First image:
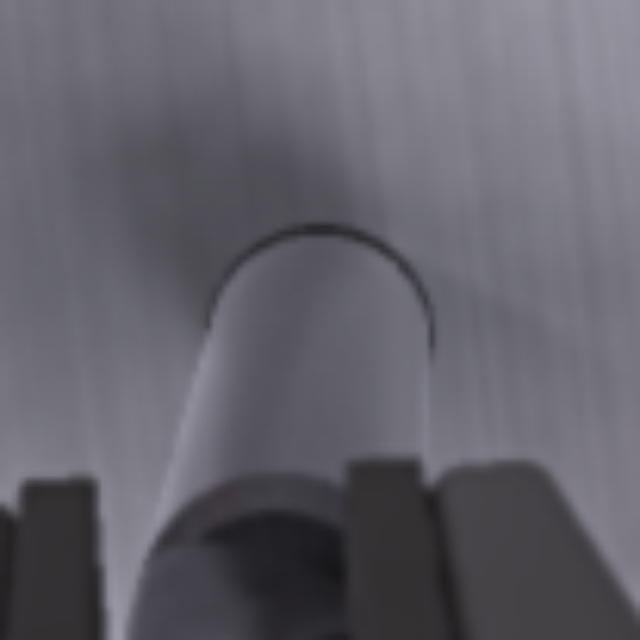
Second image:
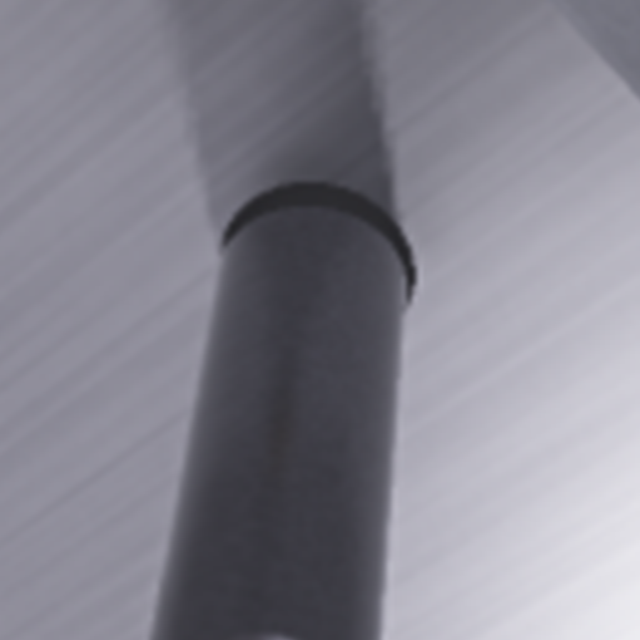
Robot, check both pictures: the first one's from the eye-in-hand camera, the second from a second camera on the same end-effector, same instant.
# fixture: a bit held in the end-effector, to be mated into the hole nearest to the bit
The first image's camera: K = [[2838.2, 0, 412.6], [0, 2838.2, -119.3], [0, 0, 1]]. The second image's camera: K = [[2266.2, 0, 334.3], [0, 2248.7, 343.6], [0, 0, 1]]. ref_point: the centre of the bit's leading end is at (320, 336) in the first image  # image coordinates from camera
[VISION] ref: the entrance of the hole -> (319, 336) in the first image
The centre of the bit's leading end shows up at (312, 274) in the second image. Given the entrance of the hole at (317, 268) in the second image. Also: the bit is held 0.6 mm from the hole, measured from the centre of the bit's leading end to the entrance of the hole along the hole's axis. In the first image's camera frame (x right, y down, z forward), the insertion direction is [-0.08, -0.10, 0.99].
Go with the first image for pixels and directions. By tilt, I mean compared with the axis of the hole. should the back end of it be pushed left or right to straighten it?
right

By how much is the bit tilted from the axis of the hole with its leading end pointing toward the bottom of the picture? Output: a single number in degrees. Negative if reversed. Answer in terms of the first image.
-2

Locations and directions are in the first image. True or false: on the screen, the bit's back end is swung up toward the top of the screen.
False
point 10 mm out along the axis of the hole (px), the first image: (331, 394)
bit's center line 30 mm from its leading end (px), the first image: (285, 573)
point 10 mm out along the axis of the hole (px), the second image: (286, 369)
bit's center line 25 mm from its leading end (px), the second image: (273, 585)
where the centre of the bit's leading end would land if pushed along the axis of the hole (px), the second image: (314, 269)
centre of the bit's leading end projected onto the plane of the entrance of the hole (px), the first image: (320, 332)

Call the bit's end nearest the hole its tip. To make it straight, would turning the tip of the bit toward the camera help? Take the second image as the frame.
No

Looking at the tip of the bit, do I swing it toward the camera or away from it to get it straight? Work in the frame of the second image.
Away
